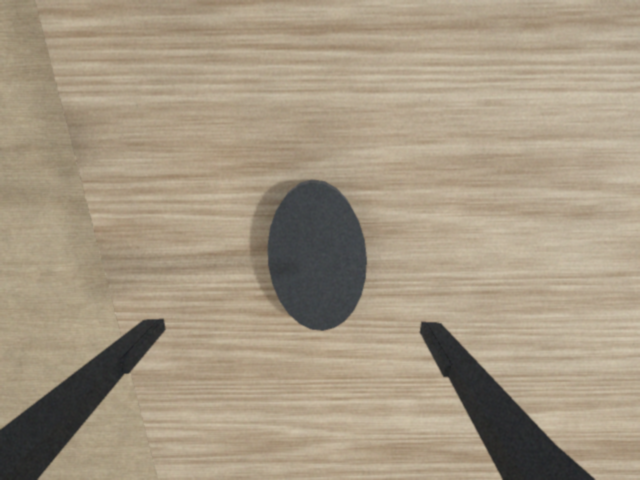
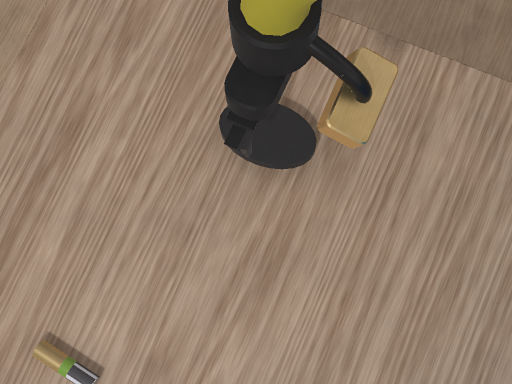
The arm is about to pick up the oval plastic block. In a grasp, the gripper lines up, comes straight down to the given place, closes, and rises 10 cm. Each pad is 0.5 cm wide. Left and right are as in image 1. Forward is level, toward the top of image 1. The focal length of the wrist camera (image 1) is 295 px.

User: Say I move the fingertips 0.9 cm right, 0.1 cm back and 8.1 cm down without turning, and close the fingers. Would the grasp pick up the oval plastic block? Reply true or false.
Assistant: true
